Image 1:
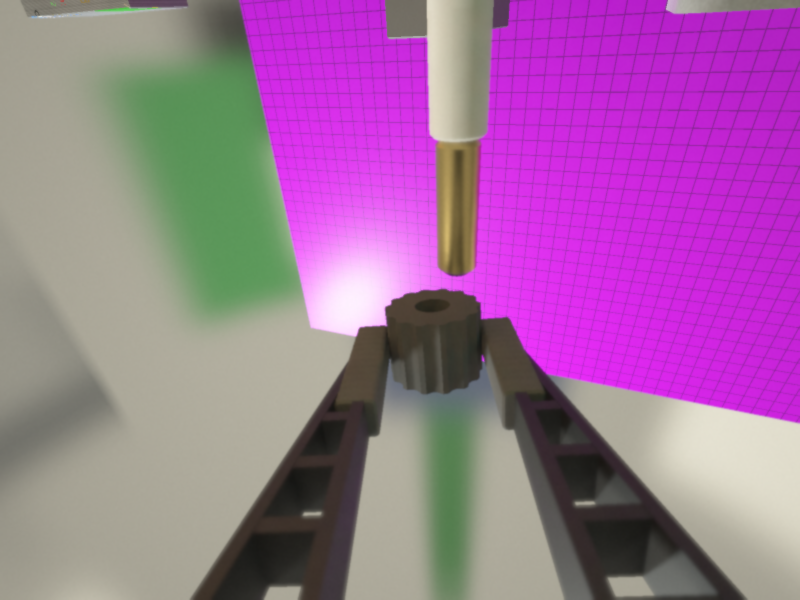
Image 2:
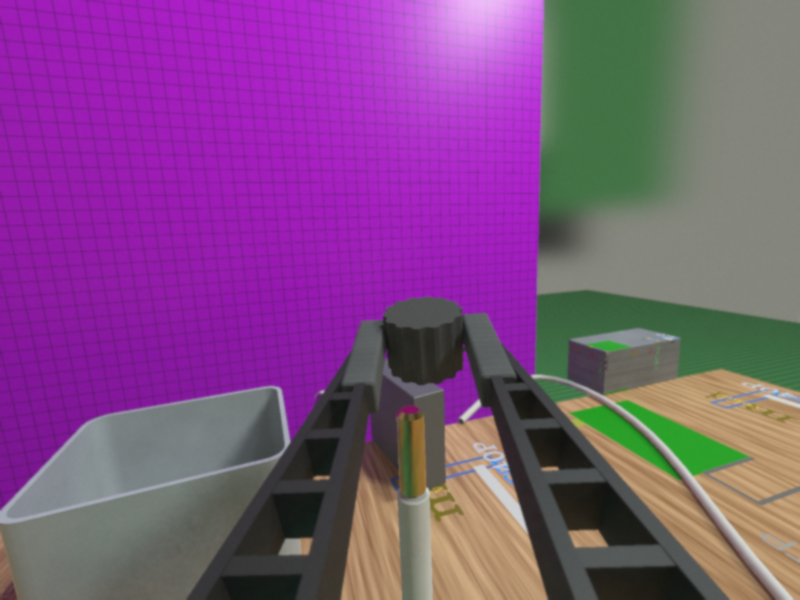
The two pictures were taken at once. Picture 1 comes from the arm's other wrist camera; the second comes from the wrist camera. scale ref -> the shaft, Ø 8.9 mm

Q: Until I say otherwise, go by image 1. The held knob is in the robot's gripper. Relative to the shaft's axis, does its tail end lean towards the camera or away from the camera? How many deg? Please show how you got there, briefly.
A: Leading end at (432, 305)
10 mm back along its center line: (434, 339)
If it were straight, that would be at (432, 335)
The difference has a component of 4.7 px towards the camera
At about 2.31 px/mm, that's 4.7 / 2.31 = 2.0 mm
Its tail end leans asin(2.0 / 10) = 12° that way, so its leading end points away from the camera
Final answer: 12° towards
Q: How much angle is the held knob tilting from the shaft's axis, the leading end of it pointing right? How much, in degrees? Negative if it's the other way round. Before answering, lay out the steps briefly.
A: Leading end at (432, 305)
10 mm back along its center line: (434, 339)
If it were straight, that would be at (432, 335)
The difference has a component of 1.7 px right
At about 3.71 px/mm, that's 1.7 / 3.71 = 0.5 mm
Its tail end leans asin(0.5 / 10) = 3° that way, so its leading end points left
Final answer: -3
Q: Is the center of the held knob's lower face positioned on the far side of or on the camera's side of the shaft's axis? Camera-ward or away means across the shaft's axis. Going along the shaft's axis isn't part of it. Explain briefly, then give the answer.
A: Image 1: leading end at (432, 305), shaft at (456, 270)
Image 2: leading end at (425, 363), shaft at (410, 409)
Let g be the gap along the axis, d the offset away from image 1's camera, and s the offset to the right in image 1
s ≈ -6.0 mm
In image 1 it looks 9.1 mm out along the axis: 0.87 g - 0.49 d - 0.02 s = 9.1
In image 2 it looks 14.5 mm out along the axis: 0.89 g + 0.45 d - 0.01 s = 14.5
Solving: g = 13.4 mm, d = 5.5 mm
Final answer: Far side
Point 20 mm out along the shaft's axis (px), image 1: (455, 338)
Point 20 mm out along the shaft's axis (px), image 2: (407, 350)
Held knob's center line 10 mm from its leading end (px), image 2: (424, 336)
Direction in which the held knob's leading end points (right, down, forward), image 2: [0.09, 0.93, 0.37]
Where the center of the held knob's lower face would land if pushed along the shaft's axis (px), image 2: (427, 401)
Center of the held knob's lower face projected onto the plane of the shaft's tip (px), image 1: (431, 259)
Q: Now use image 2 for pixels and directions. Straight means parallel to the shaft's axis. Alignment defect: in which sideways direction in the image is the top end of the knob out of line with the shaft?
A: Left
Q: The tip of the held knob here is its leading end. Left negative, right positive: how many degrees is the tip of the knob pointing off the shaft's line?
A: 2°
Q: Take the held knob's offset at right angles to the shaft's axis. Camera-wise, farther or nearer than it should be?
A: Farther
